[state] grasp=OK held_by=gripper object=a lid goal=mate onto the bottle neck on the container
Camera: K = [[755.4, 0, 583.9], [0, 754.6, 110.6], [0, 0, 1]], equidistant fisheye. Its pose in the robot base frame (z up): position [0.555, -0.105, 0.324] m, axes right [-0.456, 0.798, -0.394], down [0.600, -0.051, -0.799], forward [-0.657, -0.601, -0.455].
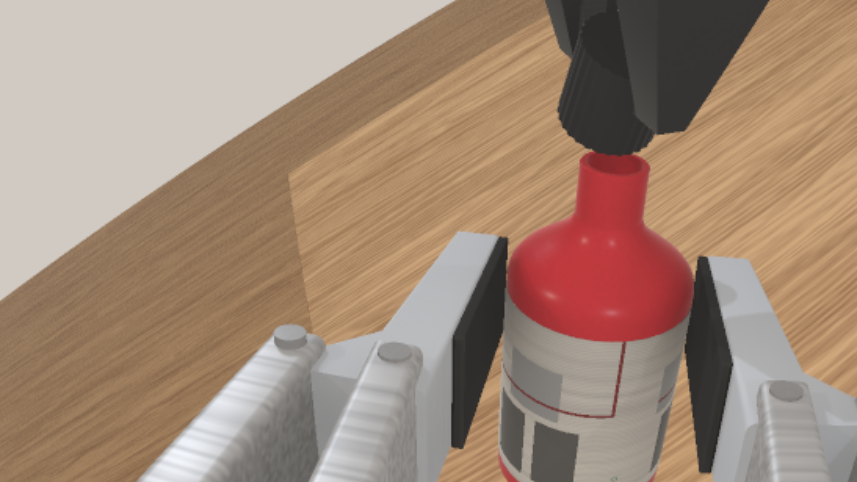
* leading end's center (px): (606, 118)
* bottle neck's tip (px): (615, 162)
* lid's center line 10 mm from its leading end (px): (621, 78)
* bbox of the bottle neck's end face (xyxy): [580, 149, 650, 177]
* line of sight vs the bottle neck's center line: 68°
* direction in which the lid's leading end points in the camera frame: [-0.24, 0.70, 0.68]
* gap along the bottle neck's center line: 8.4 mm
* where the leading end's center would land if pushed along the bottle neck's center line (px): (601, 160)
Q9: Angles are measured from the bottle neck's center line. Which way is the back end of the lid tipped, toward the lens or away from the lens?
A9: Toward the lens
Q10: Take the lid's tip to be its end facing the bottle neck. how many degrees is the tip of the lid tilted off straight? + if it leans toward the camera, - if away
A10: -24°
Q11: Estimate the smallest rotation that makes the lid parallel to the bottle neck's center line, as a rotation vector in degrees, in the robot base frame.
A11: [18, -14, 13]
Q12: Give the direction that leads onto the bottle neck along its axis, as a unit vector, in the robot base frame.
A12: [0.40, -0.32, -0.86]
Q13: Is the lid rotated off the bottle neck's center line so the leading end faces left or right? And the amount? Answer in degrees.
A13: left, 10°
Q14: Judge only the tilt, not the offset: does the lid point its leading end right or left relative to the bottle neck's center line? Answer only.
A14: left
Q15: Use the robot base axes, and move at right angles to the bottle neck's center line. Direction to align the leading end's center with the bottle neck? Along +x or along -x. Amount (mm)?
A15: -x, 0.7 mm
